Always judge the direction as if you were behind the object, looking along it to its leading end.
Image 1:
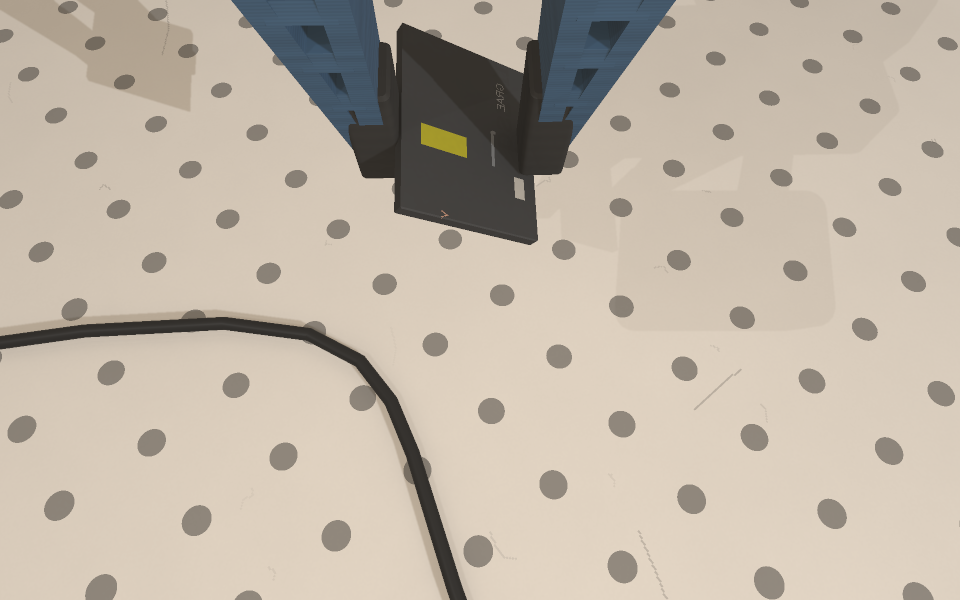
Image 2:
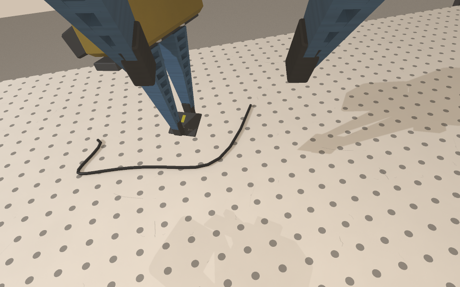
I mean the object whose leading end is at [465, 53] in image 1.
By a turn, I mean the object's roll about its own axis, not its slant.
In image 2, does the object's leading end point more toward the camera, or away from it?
Toward

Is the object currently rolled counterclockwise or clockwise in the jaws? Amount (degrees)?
Clockwise, 32°
